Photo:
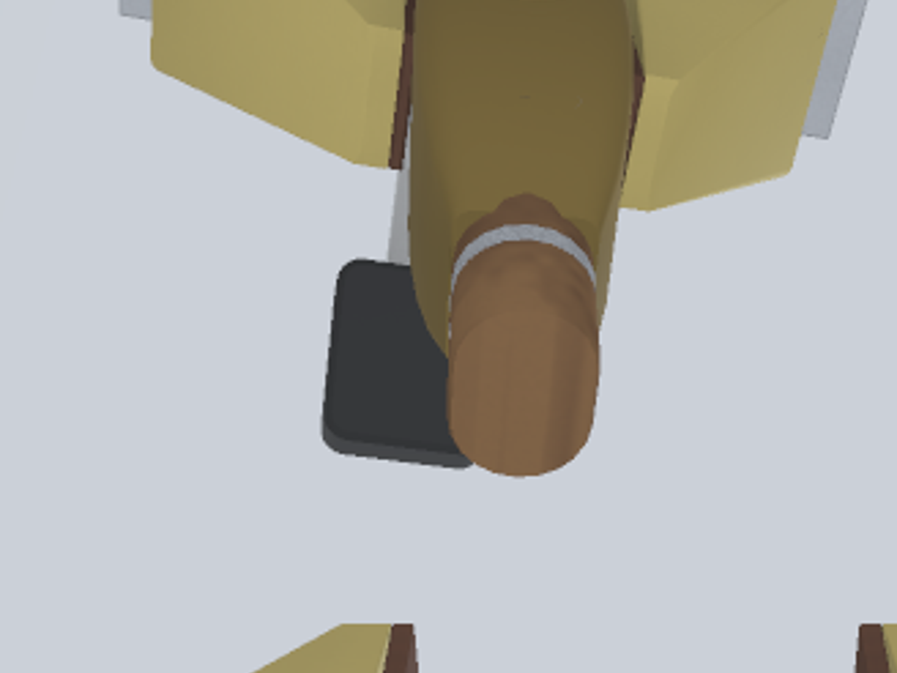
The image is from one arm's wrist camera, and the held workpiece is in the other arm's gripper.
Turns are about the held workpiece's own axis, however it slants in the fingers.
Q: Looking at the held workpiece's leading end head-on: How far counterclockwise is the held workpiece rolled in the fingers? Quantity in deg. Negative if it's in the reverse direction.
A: 5

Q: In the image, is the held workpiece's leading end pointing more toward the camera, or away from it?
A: Toward
